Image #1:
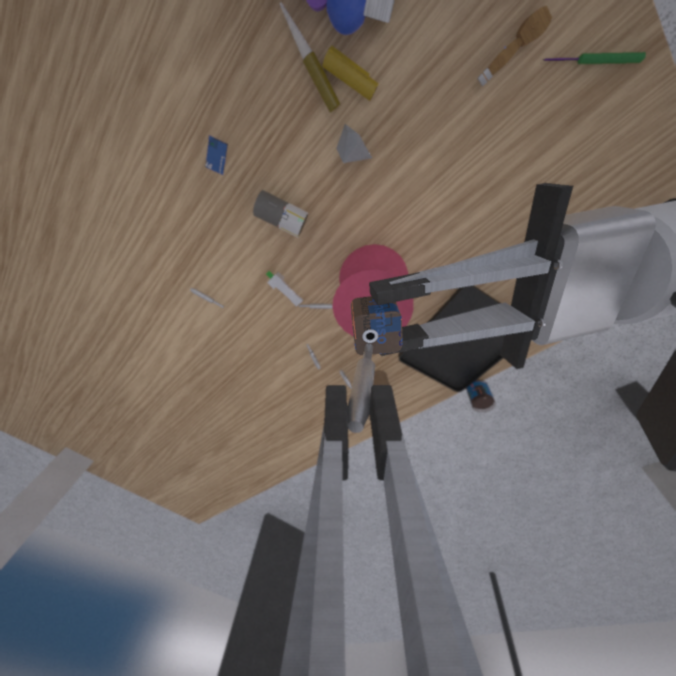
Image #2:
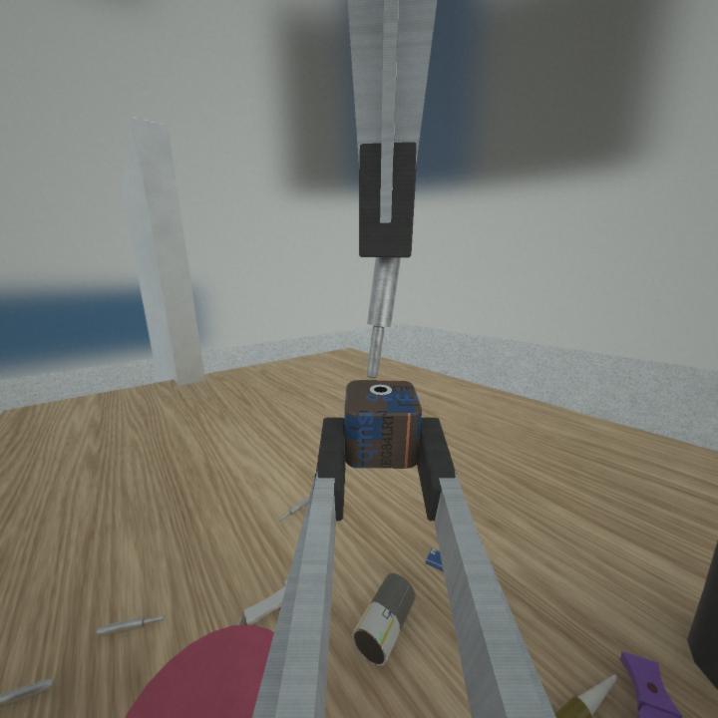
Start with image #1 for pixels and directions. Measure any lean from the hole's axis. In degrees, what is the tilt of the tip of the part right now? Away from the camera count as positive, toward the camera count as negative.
+8°
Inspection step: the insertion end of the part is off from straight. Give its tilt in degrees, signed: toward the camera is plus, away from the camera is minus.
-8°
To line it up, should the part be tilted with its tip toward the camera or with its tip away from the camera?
Tilt it 8° with its tip toward the camera.
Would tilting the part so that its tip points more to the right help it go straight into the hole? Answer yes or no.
no
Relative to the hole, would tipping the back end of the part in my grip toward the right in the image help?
Yes
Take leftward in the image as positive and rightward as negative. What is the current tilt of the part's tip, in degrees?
-9°
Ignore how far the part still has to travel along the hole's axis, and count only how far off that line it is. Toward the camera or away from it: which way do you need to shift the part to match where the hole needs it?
Toward
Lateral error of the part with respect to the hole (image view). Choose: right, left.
Left
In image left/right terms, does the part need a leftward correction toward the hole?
No
